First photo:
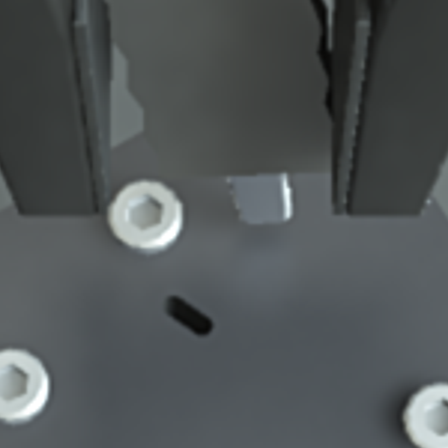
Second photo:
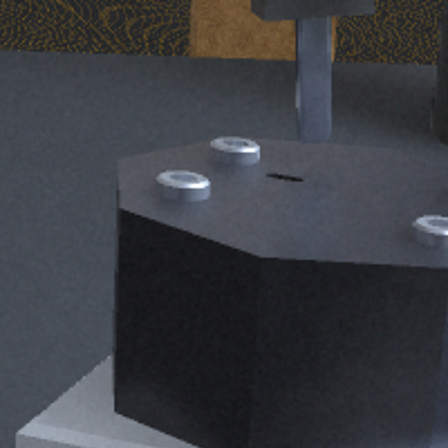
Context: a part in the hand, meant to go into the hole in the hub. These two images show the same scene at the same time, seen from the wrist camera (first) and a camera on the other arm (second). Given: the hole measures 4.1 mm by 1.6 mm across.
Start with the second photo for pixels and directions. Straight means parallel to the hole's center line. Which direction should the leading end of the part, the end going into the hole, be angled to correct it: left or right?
left
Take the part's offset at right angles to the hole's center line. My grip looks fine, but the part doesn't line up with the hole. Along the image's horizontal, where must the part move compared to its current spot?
To the left of it.
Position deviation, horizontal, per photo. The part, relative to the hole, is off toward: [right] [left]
Right
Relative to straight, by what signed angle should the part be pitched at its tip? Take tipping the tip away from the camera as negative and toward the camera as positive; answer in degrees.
+3.1°
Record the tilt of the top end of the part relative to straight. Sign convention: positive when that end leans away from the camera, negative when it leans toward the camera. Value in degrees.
-3.1°
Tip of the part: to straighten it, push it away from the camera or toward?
Toward
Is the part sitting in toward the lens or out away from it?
out
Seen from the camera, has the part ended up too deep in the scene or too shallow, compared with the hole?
Too deep
